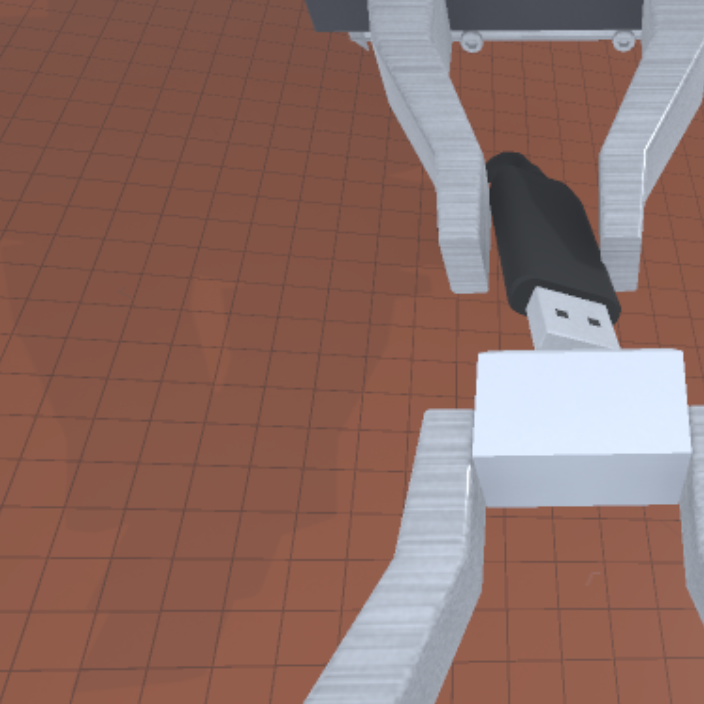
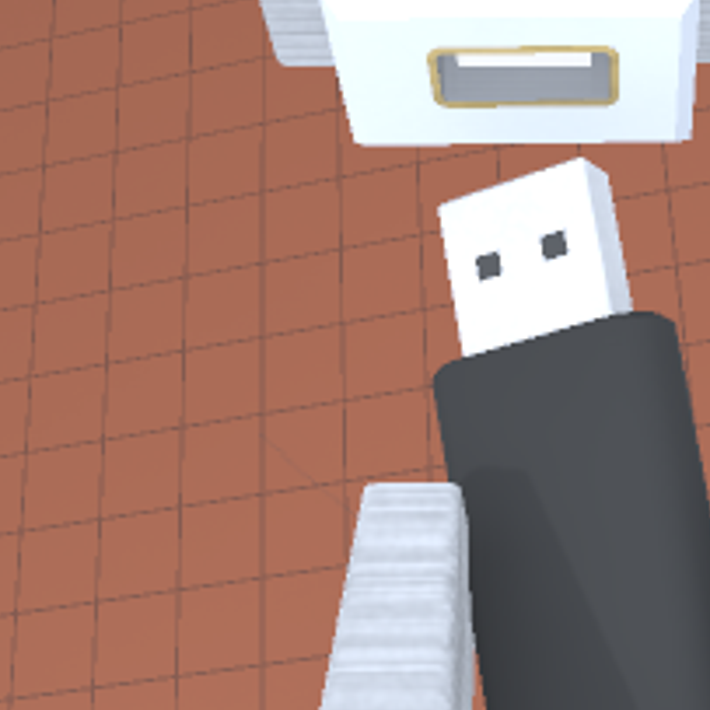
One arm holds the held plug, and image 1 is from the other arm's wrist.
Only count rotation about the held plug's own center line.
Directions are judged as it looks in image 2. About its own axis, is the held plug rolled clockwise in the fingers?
No
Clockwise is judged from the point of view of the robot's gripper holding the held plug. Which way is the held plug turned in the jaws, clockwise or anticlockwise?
Anticlockwise
